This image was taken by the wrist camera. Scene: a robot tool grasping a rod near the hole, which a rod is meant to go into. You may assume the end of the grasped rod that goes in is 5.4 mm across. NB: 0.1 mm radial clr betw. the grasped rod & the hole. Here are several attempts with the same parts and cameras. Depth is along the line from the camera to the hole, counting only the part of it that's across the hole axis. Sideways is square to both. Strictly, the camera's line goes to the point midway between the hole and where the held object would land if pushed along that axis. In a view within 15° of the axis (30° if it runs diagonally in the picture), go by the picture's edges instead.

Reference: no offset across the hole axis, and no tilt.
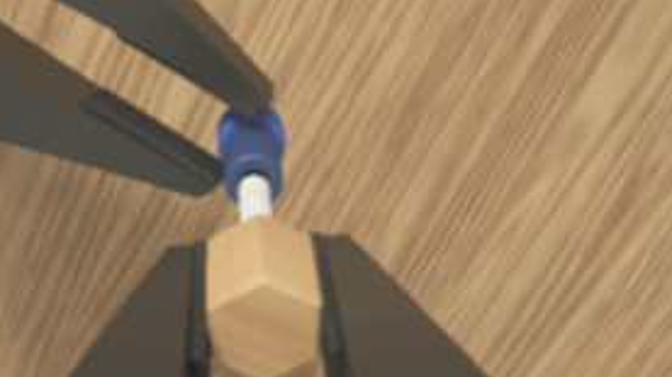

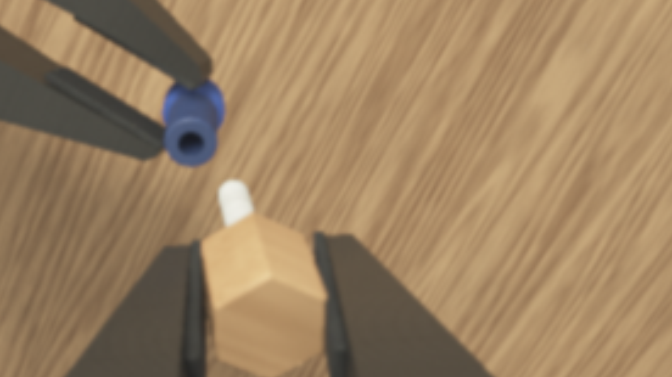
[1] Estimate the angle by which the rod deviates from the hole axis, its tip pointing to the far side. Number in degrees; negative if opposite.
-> 1
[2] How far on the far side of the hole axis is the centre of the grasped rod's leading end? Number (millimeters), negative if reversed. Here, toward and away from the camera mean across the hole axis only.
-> -1
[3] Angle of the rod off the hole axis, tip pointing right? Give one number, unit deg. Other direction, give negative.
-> -6

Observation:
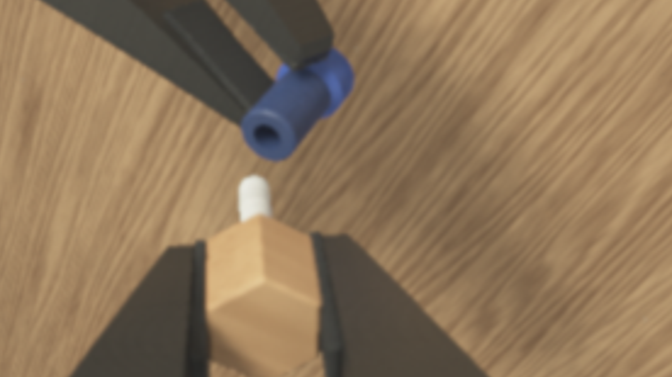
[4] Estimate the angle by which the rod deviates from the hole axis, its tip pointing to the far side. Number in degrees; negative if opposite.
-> 27
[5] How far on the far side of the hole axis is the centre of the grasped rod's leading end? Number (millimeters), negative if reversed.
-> 5
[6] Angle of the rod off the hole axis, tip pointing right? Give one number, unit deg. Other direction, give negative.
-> -16

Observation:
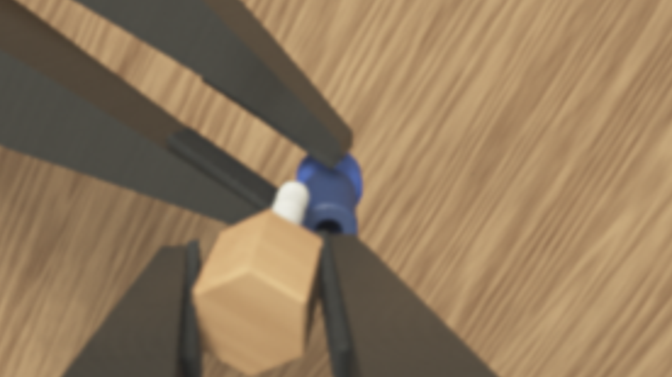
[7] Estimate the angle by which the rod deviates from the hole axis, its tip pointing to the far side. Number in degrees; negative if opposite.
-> 2
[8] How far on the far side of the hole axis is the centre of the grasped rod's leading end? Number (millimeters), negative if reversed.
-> -9
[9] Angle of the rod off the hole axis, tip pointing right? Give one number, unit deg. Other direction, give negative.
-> 6

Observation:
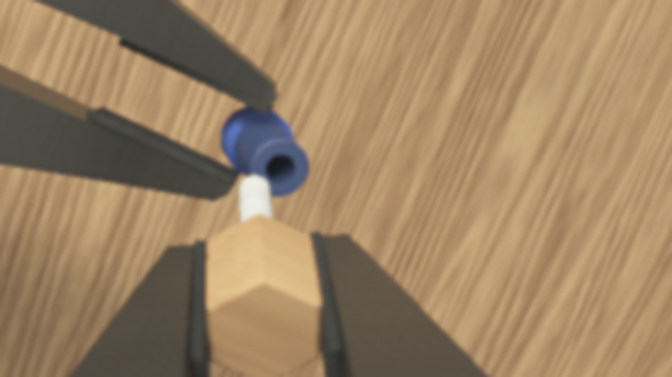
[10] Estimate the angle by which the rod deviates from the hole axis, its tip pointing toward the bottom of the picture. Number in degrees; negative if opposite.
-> -9
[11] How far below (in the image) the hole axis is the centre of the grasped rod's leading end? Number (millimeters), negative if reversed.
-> 3
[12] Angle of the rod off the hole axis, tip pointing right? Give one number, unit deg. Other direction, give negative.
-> 9

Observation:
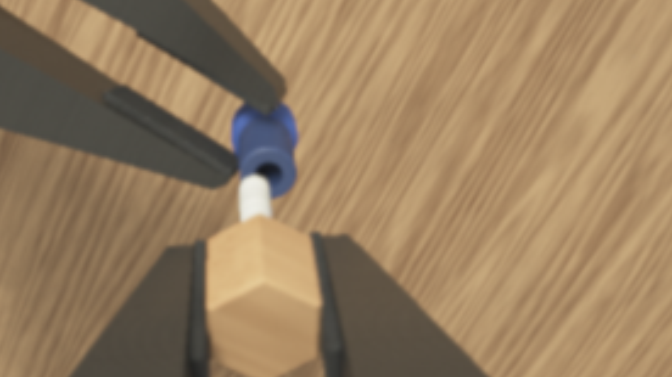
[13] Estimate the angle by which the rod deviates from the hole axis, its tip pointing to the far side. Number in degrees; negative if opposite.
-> 0
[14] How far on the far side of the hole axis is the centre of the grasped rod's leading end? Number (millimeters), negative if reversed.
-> -2
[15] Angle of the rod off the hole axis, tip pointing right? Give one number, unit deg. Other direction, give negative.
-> 0

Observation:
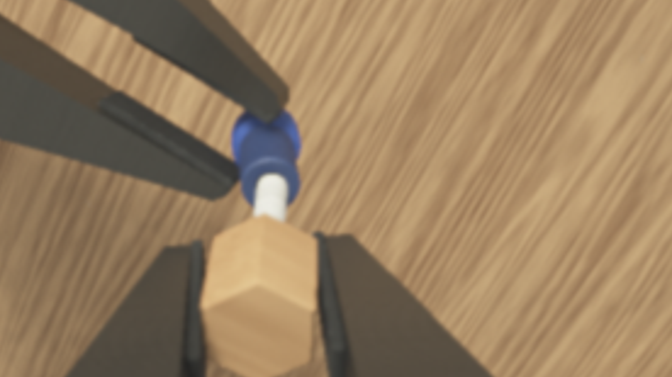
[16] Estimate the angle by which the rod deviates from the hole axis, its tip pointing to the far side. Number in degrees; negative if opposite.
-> 0
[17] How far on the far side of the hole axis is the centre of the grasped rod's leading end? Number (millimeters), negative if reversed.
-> -1
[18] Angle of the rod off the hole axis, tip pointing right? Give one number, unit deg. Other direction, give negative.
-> 5

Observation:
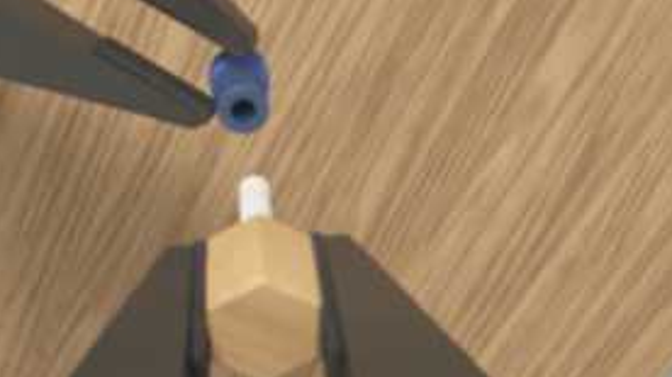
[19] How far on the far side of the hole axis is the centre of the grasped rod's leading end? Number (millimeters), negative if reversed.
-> 3
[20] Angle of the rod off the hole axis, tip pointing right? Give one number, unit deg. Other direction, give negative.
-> 2
